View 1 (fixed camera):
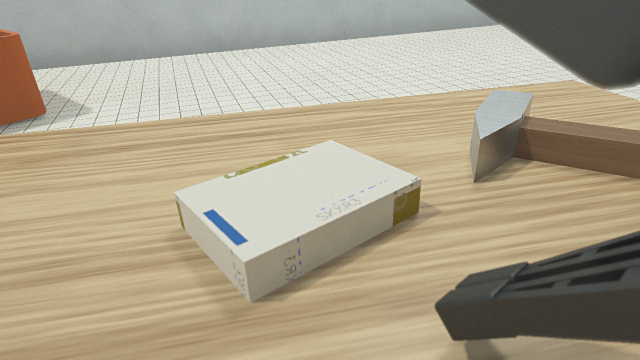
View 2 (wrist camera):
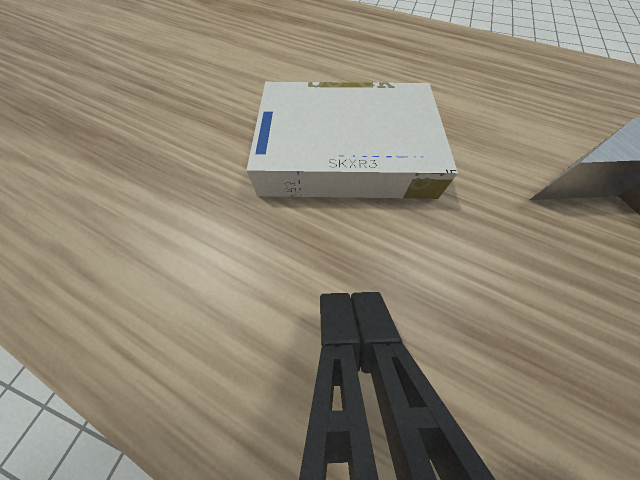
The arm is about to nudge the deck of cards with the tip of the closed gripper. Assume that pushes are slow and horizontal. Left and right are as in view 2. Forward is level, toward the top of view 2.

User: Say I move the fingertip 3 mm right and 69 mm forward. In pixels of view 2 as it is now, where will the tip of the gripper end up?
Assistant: (348, 153)

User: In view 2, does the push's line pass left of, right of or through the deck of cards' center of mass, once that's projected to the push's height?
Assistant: Through it

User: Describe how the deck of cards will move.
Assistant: It slides along with almost no turn.

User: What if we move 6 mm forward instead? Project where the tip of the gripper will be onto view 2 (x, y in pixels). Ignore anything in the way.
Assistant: (348, 288)

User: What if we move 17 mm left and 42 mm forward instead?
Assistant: (301, 201)

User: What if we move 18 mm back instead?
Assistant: (353, 369)
